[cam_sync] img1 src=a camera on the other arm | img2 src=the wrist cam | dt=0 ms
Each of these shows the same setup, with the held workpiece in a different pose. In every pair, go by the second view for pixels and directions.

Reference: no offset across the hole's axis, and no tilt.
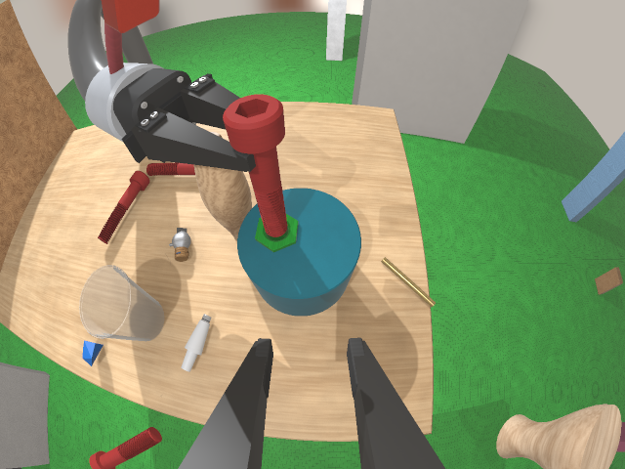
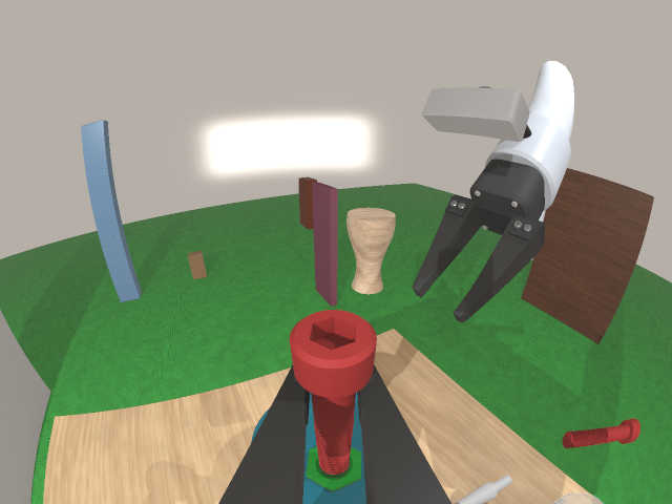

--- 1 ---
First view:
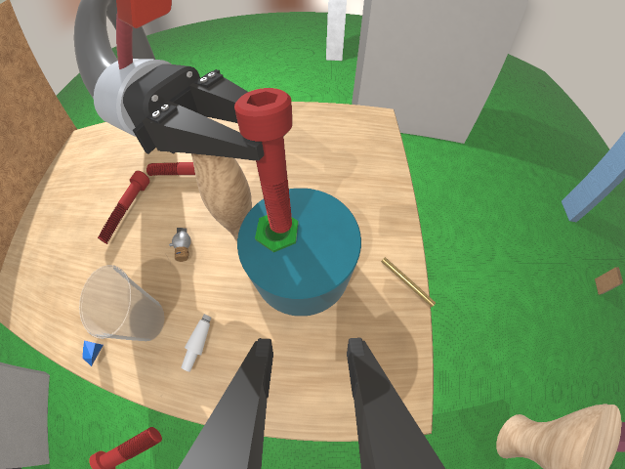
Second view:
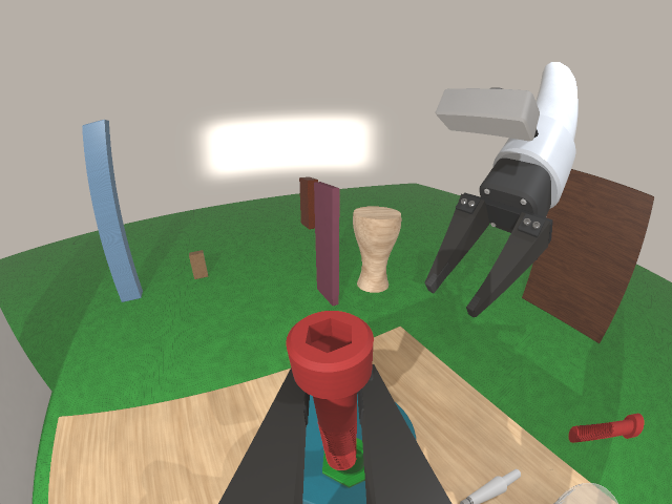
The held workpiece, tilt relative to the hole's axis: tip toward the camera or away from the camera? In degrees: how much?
Away, 2.2°
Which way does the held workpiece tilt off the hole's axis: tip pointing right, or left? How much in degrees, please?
Right, 2.7°
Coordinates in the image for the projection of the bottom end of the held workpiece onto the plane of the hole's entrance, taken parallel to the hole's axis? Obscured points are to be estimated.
(341, 458)
